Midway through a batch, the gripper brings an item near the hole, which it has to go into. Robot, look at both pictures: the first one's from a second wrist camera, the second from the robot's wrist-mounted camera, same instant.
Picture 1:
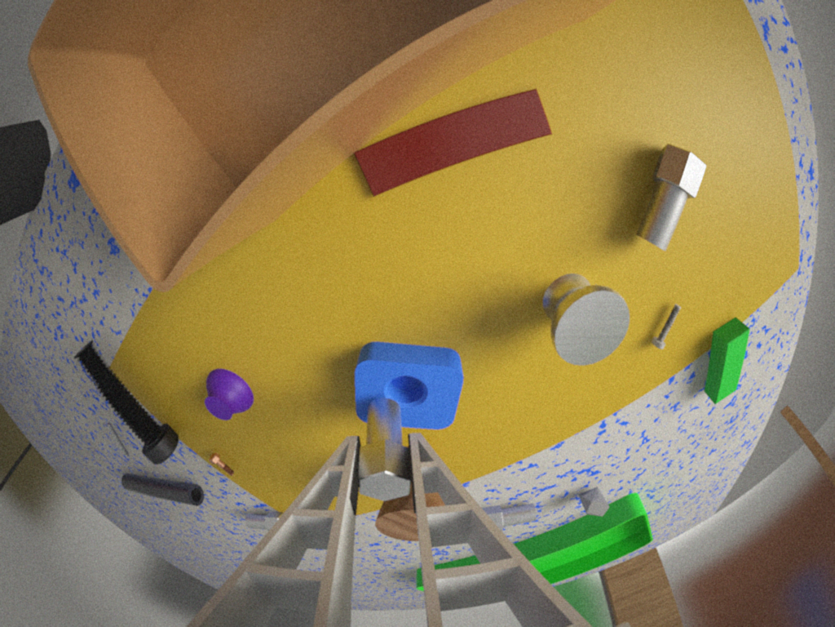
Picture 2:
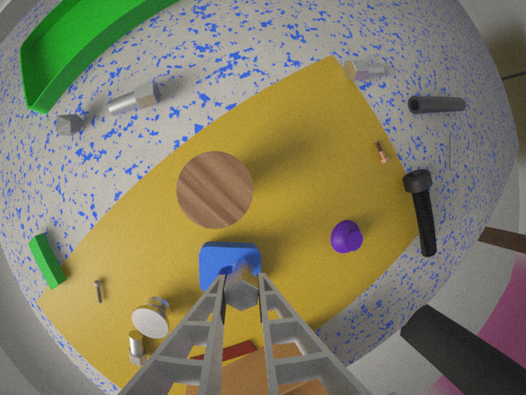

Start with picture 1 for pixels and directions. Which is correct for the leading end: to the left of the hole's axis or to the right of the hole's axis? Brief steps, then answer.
Leading end at (384, 409), hole at (405, 392)
Gap along the axis ≈ 2.6 mm
Pushed straight in, it lands at (384, 405)
Its miss has a component of 19.9 px to the left
Scale that way ≈ 2.3 px/mm
Offset = 19.9 / 2.3 = 8.7 mm
Answer: left

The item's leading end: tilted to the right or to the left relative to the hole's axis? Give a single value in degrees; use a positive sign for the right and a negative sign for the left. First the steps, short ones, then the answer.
Leading end at (384, 409)
30 mm back along its center line: (384, 465)
If it were straight, that would be at (377, 465)
The difference has a component of 7.0 px to the right
At about 2.69 px/mm, that's 7.0 / 2.69 = 2.6 mm
Its back end leans asin(2.6 / 30) = 5° that way, so its leading end points to the left
Answer: -5

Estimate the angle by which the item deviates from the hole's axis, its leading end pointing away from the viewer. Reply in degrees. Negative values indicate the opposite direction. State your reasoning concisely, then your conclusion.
If it were straight, the item would be seen about 46° from end-on
It's seen about 45° from end-on
Its back end leans 46 - 45 = 1° toward the viewer, so its leading end points away from the viewer
Answer: +1

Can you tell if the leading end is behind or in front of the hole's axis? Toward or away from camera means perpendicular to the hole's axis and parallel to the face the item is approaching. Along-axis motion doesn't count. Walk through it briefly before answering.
Picture 1: leading end at (384, 409), hole at (405, 392)
Picture 2: leading end at (243, 266), hole at (230, 276)
Let g be the gap along the axis, d the offset away from picture 1's camera, and s the offset to the right in picture 1
s ≈ -8.6 mm
In picture 1 it looks 8.2 mm out along the axis: 0.67 g + 0.74 d + 0.03 s = 8.2
In picture 2 it looks -6.8 mm out along the axis: 0.44 g - 0.9 d - 0.03 s = -6.8
Solving: g = 2.6 mm, d = 9.1 mm
Answer: behind
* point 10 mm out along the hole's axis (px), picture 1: (404, 409)
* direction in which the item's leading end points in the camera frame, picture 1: [-0.08, -0.47, 0.88]
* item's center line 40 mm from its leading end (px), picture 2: (241, 296)
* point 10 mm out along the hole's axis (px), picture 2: (230, 282)
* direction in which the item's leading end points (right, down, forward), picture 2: [-0.06, -0.08, 0.99]
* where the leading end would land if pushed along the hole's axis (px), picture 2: (243, 265)

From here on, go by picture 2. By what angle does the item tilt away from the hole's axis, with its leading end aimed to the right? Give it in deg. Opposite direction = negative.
+5

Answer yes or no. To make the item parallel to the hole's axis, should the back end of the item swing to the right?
yes

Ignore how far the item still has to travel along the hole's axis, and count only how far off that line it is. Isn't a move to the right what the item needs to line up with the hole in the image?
No
